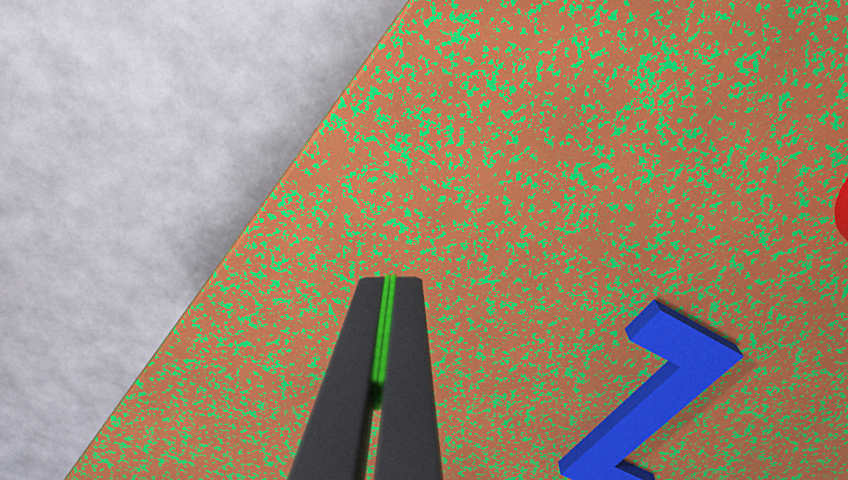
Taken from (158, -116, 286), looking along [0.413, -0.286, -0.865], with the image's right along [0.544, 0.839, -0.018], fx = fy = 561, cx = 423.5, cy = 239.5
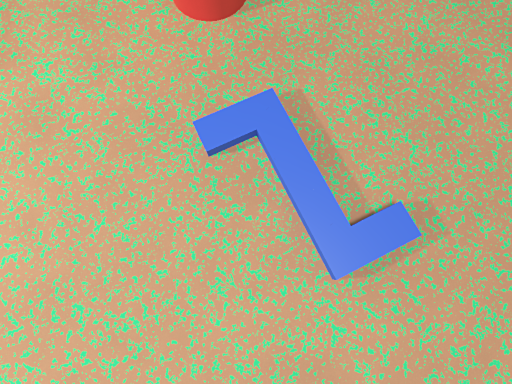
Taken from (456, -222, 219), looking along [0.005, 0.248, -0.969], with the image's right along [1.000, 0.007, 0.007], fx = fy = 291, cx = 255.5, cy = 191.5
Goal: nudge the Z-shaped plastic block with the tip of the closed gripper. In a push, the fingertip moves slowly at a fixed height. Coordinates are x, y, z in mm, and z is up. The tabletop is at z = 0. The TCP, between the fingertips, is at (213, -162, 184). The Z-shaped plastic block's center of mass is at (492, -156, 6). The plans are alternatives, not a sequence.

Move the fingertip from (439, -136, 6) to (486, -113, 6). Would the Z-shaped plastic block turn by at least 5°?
Yes

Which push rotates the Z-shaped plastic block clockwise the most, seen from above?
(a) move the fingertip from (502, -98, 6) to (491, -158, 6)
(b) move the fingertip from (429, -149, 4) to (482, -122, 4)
(b)

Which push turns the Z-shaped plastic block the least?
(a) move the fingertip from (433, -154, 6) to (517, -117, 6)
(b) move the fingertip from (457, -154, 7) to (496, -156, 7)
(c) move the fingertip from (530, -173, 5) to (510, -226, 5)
(b)
